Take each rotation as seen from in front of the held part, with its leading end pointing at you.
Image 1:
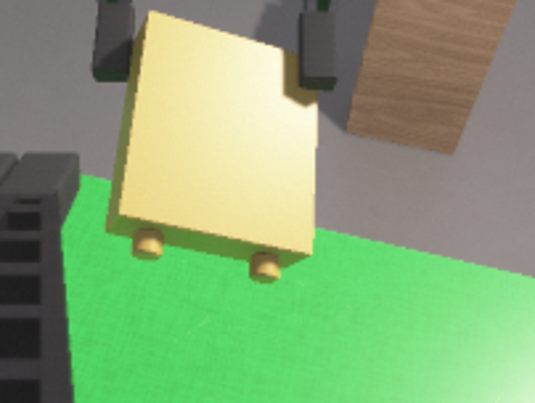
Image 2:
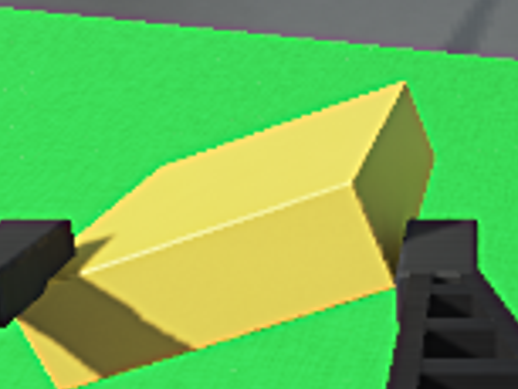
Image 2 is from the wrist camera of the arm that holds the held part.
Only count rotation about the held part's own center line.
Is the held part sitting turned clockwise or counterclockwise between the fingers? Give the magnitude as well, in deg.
20° clockwise
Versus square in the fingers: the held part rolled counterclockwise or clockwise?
clockwise
